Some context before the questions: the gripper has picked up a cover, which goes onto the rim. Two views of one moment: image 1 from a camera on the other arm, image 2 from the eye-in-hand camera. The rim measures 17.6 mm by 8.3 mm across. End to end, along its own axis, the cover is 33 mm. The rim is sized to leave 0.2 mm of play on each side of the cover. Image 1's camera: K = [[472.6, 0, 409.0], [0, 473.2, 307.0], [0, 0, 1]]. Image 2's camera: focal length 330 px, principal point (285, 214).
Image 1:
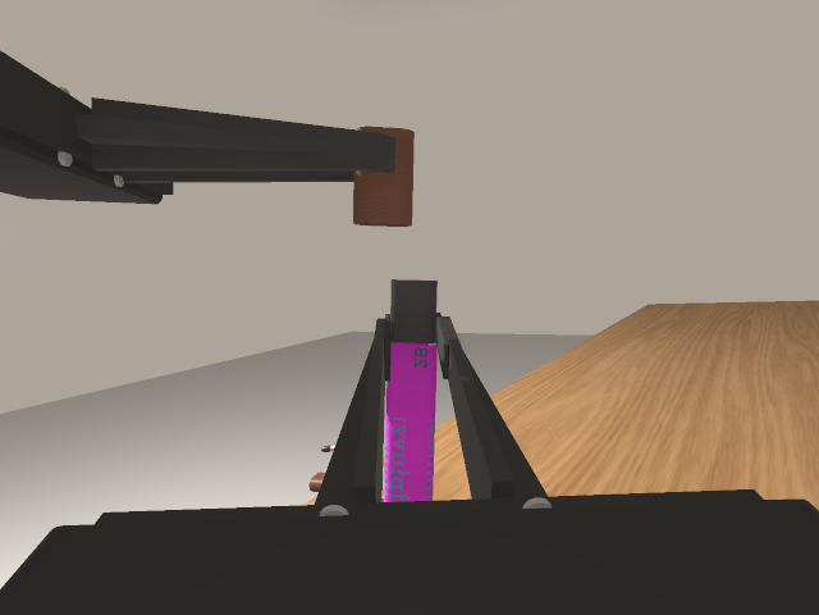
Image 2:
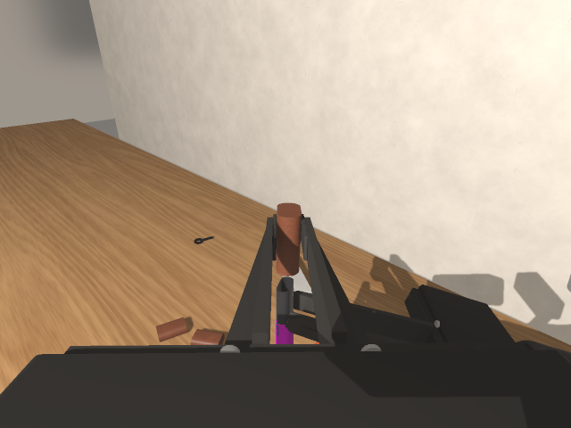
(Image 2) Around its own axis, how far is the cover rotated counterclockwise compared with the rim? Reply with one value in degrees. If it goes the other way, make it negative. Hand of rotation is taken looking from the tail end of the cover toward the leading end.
+15

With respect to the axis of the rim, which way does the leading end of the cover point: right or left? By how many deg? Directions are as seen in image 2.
1° left

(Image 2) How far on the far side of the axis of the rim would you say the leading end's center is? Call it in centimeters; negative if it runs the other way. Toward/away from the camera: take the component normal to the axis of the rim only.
-1.2

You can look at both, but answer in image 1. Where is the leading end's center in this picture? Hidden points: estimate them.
(382, 224)

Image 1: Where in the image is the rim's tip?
(414, 280)

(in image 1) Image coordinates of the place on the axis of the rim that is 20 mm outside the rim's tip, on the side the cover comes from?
(415, 226)

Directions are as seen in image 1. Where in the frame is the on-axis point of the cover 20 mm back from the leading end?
(383, 169)

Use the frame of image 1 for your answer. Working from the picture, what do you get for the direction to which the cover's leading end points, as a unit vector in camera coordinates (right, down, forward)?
[-0.02, 1.00, 0.08]

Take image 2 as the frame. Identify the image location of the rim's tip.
(285, 284)

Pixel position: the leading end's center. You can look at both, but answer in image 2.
(287, 265)

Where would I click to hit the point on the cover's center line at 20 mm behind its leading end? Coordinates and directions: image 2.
(288, 233)

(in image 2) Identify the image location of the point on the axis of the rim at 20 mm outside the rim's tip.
(285, 255)

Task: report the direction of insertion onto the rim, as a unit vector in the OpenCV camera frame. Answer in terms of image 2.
[-0.01, 0.93, 0.36]

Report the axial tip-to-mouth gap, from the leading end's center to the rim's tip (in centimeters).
2.0

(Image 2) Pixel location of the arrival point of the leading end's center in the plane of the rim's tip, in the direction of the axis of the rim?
(286, 296)

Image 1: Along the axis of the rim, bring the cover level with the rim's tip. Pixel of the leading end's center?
(381, 279)

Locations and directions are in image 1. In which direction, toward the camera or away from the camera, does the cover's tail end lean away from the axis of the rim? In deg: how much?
1° toward
